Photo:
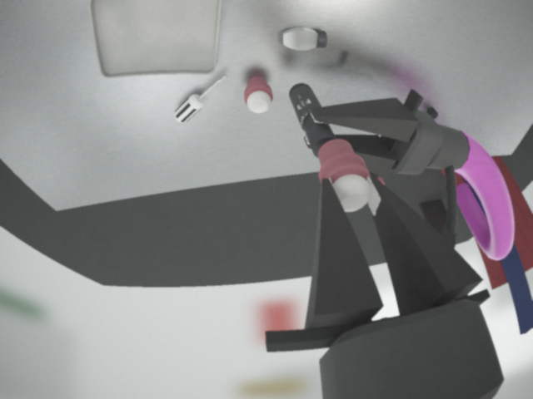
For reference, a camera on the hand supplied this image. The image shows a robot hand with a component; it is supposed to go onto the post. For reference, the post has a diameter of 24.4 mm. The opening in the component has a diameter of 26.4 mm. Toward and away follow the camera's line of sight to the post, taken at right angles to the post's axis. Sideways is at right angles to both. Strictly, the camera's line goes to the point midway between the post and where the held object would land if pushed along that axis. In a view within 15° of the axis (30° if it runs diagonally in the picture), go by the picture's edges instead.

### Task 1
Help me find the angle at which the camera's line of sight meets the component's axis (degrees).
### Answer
44.2
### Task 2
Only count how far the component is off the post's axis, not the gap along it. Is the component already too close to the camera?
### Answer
Yes
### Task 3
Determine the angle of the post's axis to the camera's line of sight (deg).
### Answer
43.1
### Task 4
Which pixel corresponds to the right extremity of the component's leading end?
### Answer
(351,146)
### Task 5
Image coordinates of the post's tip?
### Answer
(326,148)
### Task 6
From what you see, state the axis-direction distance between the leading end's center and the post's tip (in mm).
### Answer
11.7
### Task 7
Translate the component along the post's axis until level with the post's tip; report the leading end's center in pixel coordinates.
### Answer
(331,144)
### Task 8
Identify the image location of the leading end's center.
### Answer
(335,152)
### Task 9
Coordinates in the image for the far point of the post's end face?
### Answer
(330,157)
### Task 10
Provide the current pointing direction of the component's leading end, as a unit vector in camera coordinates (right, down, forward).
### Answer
[-0.06, -0.78, 0.62]
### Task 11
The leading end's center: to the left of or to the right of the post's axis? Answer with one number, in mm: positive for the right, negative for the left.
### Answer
5.6
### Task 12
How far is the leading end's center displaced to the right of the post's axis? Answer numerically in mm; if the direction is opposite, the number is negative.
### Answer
5.6
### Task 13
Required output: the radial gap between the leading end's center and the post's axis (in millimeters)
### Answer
6.1
